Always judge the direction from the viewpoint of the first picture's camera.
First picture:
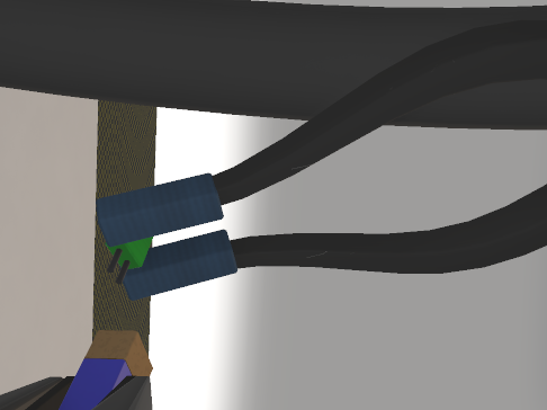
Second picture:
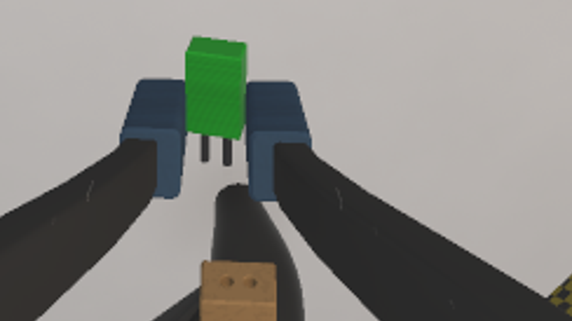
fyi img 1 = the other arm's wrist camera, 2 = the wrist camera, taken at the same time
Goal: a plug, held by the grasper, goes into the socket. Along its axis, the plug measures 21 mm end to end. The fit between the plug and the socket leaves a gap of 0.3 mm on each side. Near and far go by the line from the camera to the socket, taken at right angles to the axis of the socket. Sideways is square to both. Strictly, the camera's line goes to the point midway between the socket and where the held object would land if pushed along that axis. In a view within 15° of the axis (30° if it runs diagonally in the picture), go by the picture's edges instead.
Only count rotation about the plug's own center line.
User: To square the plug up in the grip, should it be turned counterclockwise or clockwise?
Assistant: Clockwise
